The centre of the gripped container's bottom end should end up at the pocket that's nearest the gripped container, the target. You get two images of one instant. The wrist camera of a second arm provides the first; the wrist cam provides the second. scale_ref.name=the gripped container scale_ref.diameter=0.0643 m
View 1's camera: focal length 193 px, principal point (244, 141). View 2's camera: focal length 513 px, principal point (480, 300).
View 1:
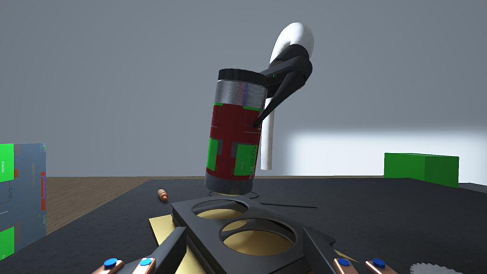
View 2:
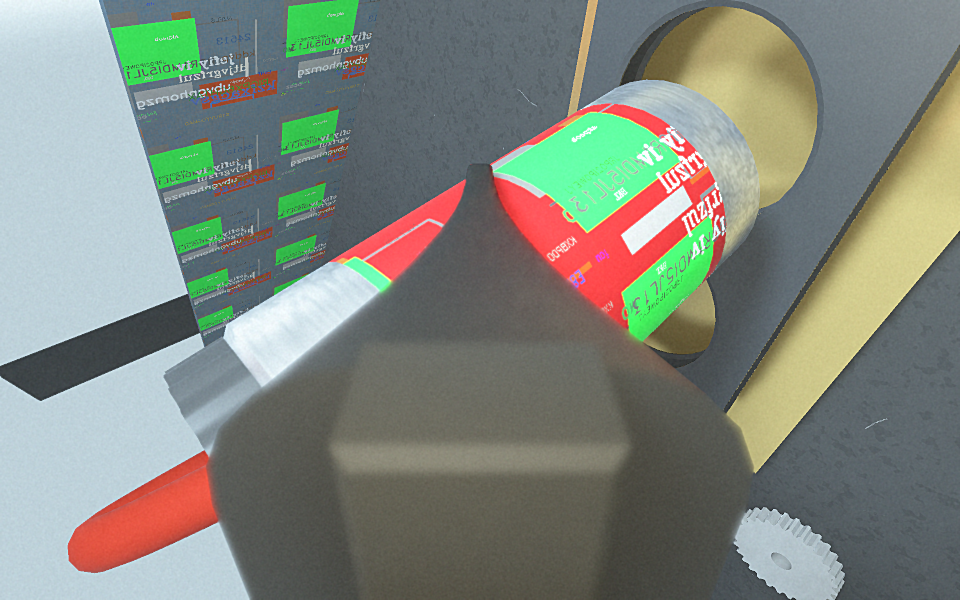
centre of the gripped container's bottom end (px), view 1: (228, 186)
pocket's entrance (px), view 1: (220, 207)
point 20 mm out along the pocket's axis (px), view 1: (221, 192)
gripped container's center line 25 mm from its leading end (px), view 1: (230, 168)
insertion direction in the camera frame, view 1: [-0.01, 1.00, 0.02]
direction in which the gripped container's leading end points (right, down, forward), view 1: [-0.14, 0.98, 0.13]
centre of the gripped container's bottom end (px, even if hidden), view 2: (661, 179)
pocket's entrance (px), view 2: (698, 126)
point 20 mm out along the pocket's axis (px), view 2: (666, 141)
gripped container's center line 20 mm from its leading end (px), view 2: (623, 208)
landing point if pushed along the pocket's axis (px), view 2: (709, 155)
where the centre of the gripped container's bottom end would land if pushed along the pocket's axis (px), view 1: (228, 208)

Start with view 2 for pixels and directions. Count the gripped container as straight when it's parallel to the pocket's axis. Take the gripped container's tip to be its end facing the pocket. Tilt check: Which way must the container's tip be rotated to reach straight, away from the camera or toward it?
The tip must be rotated 4.9° away from the camera.

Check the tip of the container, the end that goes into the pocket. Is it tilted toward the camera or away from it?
Toward the camera

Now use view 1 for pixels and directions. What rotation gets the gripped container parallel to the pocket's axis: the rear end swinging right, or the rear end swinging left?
left

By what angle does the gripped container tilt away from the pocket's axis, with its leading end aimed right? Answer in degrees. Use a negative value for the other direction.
-6.6

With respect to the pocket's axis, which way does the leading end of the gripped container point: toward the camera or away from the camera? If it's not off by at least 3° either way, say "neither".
away

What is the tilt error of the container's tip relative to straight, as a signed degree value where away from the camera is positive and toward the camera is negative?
+7.1°
